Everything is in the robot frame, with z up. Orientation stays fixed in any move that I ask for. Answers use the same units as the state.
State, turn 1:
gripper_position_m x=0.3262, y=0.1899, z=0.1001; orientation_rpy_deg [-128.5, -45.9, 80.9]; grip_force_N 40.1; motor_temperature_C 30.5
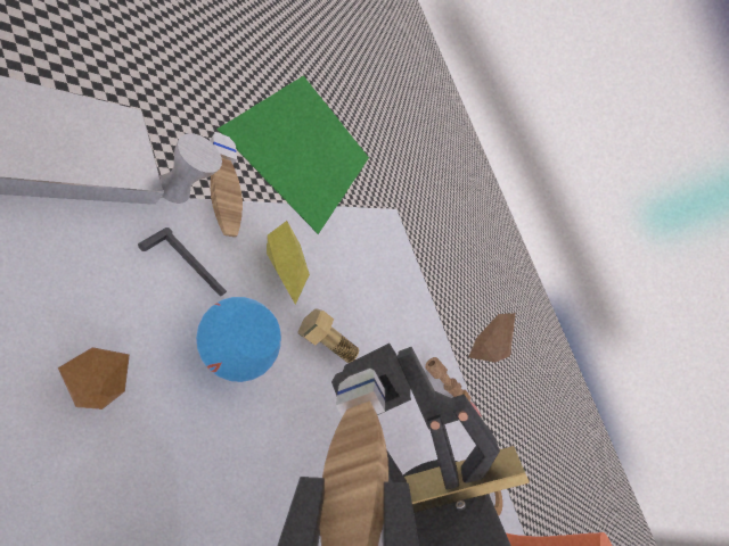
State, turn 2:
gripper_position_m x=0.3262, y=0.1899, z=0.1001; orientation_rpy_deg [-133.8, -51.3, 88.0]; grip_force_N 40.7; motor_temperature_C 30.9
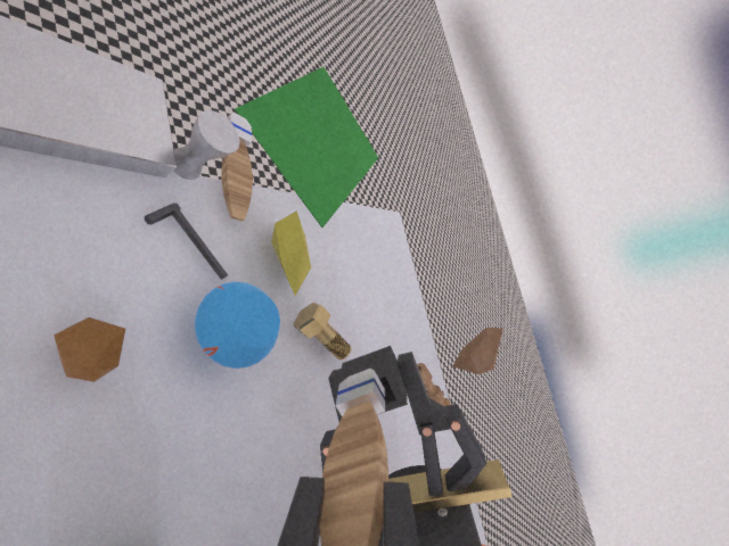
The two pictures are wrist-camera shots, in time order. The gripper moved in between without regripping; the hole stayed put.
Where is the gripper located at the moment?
x=0.3262, y=0.1899, z=0.1001

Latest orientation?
[-133.8, -51.3, 88.0]
